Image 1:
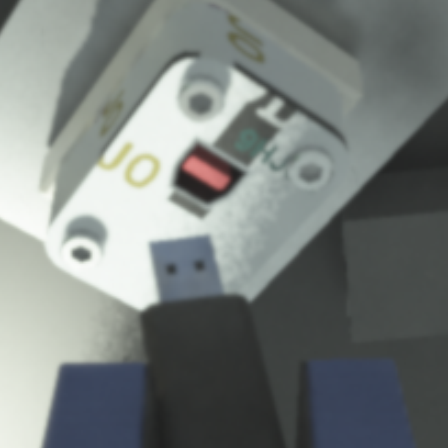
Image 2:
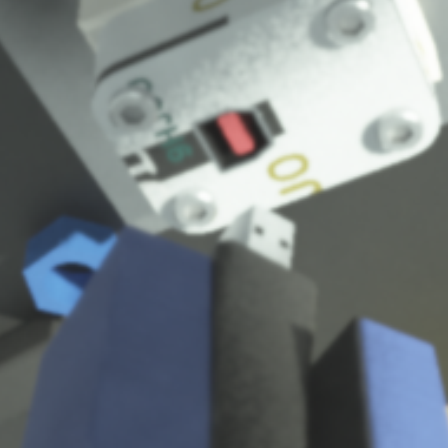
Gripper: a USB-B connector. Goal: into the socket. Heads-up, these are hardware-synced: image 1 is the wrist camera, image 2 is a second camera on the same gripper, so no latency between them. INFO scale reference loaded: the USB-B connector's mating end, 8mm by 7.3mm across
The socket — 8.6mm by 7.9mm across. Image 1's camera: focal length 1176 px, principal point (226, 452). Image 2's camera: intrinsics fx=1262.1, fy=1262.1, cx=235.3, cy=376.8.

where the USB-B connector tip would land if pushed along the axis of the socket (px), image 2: (255, 147)
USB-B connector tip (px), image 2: (260, 234)
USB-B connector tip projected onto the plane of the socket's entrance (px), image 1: (183, 175)
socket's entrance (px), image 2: (235, 137)
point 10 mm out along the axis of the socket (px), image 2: (237, 184)
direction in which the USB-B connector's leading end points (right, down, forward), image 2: [0.09, -0.62, 0.78]
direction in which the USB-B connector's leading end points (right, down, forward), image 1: [-0.17, -0.79, 0.59]
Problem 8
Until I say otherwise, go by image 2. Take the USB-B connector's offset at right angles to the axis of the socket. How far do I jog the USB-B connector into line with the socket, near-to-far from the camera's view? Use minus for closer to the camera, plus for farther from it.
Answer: -2 mm
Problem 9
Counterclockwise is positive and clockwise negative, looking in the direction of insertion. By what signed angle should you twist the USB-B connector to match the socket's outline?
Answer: -36.2°
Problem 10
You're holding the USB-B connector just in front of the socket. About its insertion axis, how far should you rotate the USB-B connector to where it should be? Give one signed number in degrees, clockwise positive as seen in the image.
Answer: +36.2°
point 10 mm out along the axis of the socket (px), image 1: (205, 221)
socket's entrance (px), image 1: (206, 176)
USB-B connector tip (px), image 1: (179, 257)
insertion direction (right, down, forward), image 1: [0.00, -0.75, 0.66]
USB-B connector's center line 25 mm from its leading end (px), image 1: (211, 405)
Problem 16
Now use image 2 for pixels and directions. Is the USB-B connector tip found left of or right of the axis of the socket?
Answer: right
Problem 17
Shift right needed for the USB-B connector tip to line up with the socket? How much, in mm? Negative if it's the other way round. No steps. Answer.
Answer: -3
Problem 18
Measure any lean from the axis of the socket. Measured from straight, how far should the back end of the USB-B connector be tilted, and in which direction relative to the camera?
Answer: 9.1°, away from the camera
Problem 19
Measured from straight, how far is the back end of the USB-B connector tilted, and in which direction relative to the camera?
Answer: 9.1°, toward the camera
